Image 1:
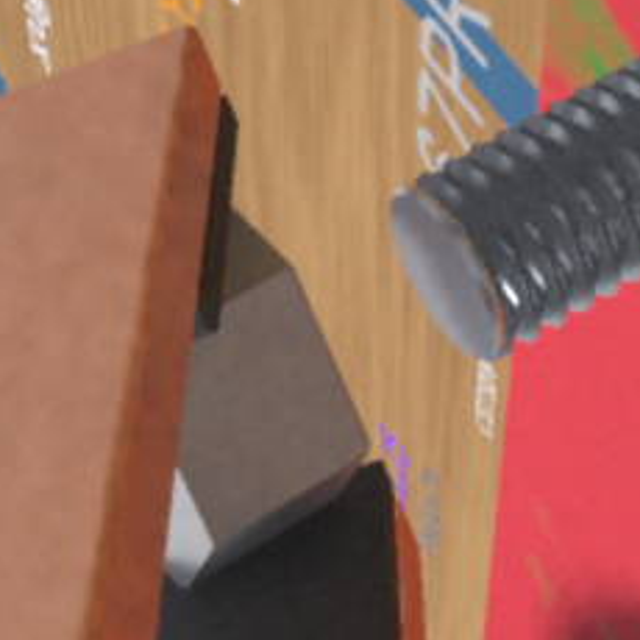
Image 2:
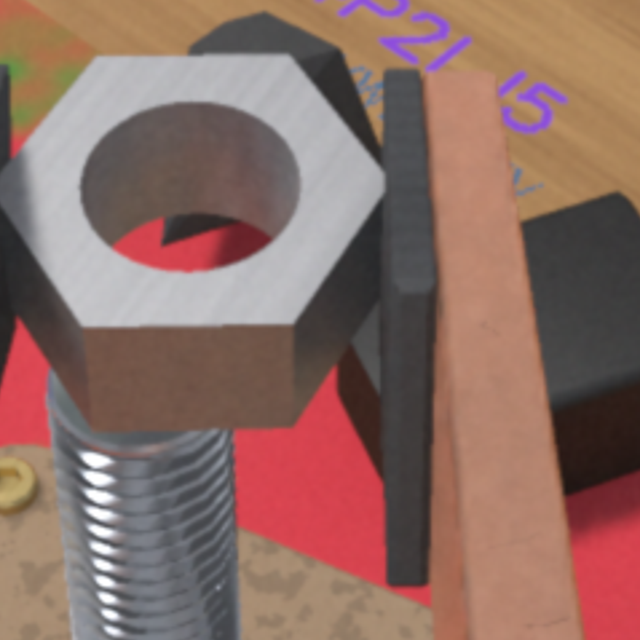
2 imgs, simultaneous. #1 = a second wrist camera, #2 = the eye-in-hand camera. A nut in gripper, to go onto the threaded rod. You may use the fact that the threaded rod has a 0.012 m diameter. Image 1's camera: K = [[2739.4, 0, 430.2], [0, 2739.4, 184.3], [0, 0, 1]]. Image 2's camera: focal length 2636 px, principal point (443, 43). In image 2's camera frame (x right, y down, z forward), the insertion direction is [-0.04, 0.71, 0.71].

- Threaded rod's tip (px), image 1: (440, 277)
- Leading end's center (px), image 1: (260, 329)
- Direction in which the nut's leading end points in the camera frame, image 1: [0.81, -0.46, 0.37]
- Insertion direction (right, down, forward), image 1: [0.83, -0.46, 0.33]
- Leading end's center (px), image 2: (195, 295)
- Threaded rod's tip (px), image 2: (139, 375)
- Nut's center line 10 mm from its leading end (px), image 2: (190, 186)
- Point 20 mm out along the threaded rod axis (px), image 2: (124, 158)
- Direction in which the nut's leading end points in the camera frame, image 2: [-0.04, 0.67, 0.74]
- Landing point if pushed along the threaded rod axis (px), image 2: (201, 422)
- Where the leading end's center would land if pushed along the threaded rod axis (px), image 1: (443, 228)

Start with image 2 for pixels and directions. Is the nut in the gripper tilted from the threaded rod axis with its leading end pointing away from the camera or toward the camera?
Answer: Away

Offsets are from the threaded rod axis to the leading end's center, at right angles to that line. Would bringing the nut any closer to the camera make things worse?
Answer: Yes

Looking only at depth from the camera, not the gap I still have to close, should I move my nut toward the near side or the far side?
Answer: Toward the far side.

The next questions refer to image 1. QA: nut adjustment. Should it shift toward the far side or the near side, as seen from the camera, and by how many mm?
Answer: Far side, 5 mm
